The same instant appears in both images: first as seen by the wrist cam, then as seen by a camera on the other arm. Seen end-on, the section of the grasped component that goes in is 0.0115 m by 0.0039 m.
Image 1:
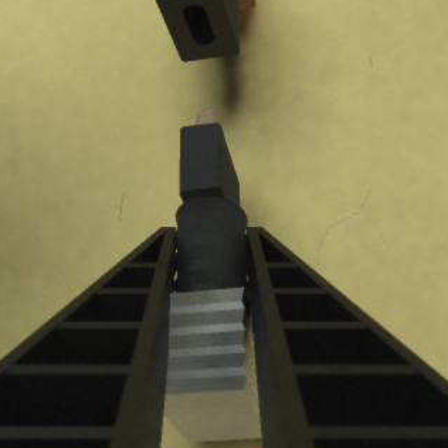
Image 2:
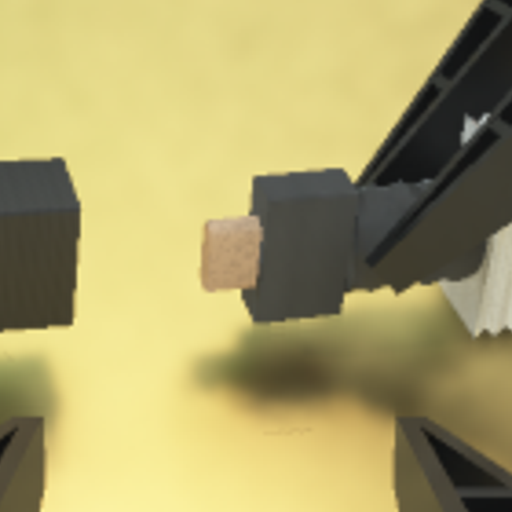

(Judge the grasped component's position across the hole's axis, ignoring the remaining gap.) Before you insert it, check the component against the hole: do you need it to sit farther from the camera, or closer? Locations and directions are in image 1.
Closer
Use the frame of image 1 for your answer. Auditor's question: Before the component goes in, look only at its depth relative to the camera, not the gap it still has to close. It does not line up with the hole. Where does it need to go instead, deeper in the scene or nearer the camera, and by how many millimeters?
Nearer the camera, 4.6 mm
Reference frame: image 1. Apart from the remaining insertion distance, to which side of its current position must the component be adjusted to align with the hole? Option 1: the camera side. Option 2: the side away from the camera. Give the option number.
1
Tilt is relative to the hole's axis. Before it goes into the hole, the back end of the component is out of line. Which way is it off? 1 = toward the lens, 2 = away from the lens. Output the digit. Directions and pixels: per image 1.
1
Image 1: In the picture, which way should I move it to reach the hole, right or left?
left
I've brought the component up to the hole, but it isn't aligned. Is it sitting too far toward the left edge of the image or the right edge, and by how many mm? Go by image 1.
The right edge, 2.4 mm
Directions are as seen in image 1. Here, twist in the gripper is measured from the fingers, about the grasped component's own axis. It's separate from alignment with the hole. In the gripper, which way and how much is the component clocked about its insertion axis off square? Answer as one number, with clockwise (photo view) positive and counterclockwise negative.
-11.3°
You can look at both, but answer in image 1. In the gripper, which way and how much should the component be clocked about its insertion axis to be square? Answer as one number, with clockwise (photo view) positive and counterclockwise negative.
11.3°
